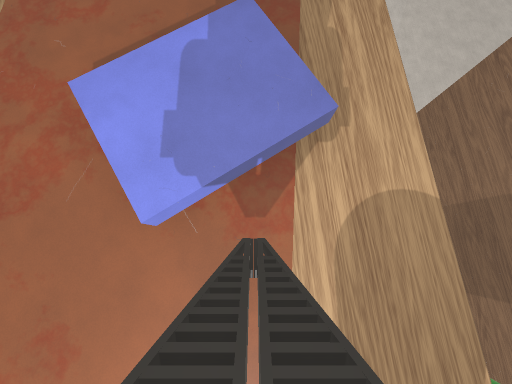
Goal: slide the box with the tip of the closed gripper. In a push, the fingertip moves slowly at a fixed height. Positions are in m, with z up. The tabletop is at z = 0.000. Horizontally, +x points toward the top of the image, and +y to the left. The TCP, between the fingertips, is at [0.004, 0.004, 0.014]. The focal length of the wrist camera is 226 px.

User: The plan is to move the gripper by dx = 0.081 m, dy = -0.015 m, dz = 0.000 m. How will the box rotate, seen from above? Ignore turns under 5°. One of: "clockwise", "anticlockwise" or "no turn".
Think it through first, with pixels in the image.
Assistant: The push goes from [253, 242] to [276, 116].
In the image, it goes mostly up.
The center of mass is at [205, 103].
The push's line passes right of the center of mass.
Pushing up, right of the center of mass, turns it counterclockwise.
Answer: anticlockwise
